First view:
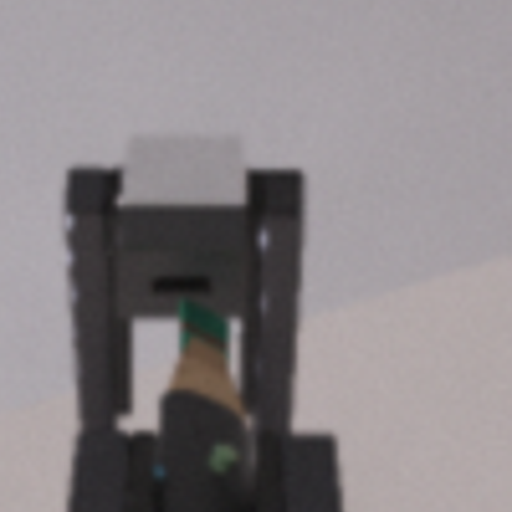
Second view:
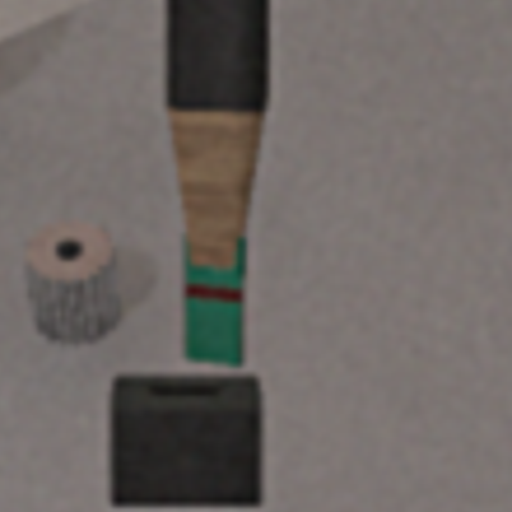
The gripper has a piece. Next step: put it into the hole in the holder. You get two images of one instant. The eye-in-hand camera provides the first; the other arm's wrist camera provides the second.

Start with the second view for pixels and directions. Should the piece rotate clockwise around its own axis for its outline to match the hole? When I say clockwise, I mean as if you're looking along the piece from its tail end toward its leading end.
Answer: no
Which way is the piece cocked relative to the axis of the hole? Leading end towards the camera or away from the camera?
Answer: towards
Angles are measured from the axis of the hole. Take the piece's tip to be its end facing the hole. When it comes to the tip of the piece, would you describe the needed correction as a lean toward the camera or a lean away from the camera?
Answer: Away
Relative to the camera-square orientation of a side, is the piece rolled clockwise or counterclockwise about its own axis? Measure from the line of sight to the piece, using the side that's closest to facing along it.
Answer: clockwise
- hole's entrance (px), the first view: (181, 286)
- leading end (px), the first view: (205, 312)
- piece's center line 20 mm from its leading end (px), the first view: (205, 393)
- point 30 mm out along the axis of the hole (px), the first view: (177, 430)
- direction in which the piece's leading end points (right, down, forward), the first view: [0.00, -0.48, 0.88]
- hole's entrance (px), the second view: (186, 390)
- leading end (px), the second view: (214, 363)
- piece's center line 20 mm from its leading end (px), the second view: (215, 166)
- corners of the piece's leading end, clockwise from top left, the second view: (183, 360), (189, 358), (245, 365), (239, 367)
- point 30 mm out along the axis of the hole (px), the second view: (186, 100)
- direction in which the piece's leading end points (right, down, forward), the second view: [0.00, 0.95, 0.31]
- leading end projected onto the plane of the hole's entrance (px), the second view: (213, 395)
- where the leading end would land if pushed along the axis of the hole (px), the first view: (205, 297)
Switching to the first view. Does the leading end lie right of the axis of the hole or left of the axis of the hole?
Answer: right
